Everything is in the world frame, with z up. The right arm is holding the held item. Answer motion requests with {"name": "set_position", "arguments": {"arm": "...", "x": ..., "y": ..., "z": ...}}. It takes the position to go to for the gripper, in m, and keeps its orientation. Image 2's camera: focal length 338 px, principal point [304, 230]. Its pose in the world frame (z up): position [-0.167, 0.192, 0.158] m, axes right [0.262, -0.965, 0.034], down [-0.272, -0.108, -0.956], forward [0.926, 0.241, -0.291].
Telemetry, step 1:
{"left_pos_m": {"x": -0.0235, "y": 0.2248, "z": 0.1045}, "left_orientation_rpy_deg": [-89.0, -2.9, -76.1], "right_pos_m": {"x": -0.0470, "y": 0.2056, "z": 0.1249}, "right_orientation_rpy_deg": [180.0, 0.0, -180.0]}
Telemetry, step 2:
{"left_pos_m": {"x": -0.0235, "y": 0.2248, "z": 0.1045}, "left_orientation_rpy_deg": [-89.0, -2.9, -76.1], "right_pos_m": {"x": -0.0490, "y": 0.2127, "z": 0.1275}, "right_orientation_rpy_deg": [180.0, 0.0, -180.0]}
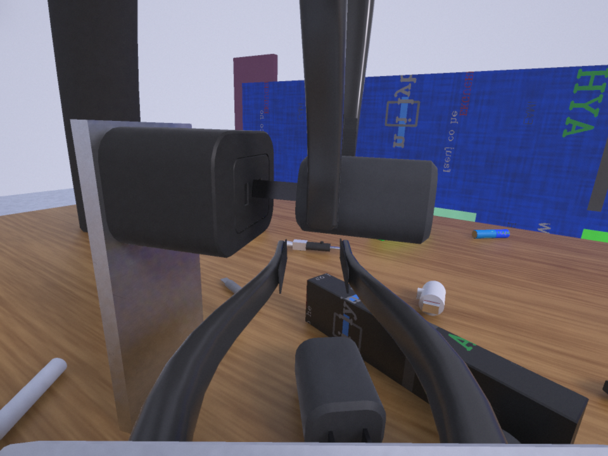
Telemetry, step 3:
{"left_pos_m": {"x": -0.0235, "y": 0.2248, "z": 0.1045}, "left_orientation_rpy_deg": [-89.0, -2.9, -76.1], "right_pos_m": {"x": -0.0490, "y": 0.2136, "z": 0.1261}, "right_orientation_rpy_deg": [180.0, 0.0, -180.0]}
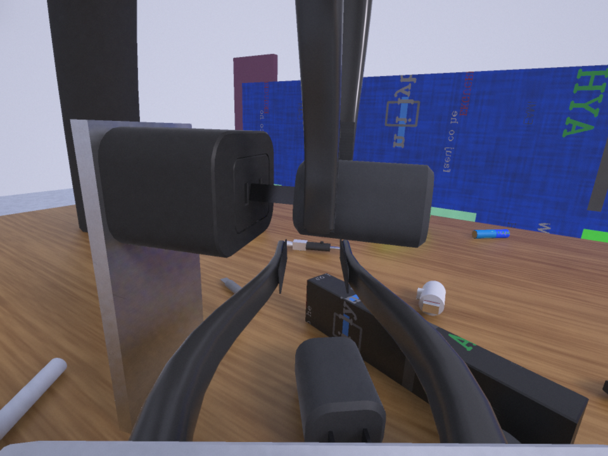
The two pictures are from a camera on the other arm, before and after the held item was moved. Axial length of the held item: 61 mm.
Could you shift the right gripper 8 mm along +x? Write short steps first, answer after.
Now at {"x": -0.0490, "y": 0.2136, "z": 0.1261}
Move by {"x": 0.0080, "y": 0.0000, "z": 0.0000}
x: -0.0490 + 0.0080 = -0.0410
y: 0.2136 + 0.0000 = 0.2136
z: 0.1261 + 0.0000 = 0.1261
Answer: {"name": "set_position", "arguments": {"arm": "right", "x": -0.0410, "y": 0.2136, "z": 0.1261}}
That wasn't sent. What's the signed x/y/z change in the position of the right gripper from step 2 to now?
{"x": 0.0000, "y": 0.0009, "z": -0.0014}
